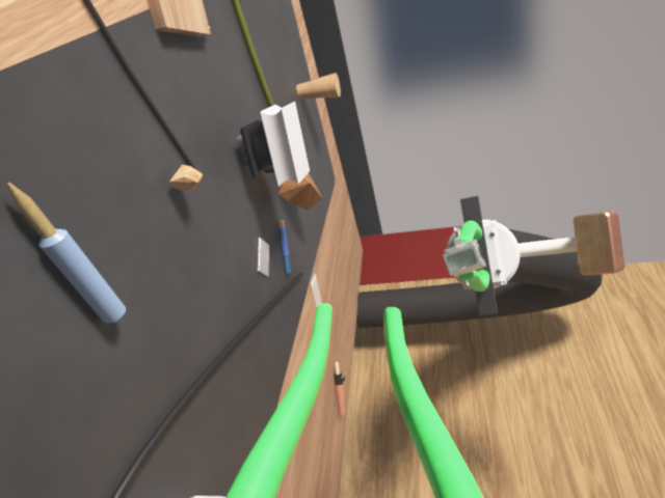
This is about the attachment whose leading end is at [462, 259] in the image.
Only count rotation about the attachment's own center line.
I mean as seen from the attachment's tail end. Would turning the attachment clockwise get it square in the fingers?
No
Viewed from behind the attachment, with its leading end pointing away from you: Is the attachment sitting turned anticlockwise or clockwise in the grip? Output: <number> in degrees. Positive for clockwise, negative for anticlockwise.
11
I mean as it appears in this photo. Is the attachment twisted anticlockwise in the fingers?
Yes
